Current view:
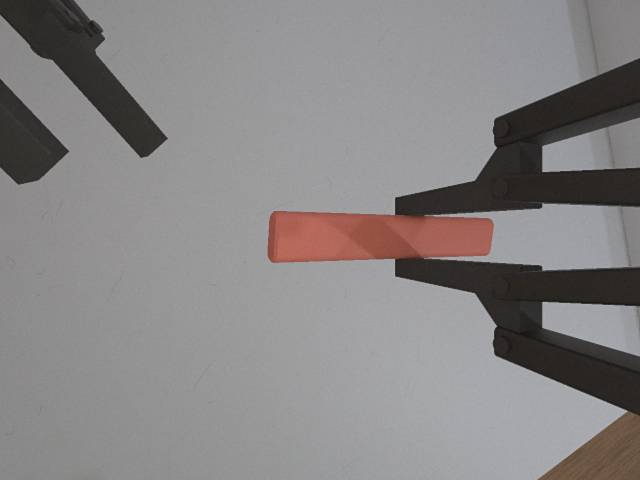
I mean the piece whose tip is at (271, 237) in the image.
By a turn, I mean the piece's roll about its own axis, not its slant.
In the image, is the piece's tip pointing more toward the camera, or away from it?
Toward
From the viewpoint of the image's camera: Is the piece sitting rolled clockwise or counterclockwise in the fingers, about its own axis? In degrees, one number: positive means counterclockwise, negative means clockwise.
-9
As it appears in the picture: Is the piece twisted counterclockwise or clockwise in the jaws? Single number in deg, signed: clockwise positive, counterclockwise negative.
9
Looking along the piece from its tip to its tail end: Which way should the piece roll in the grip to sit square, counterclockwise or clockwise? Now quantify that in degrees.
Counterclockwise, 9°
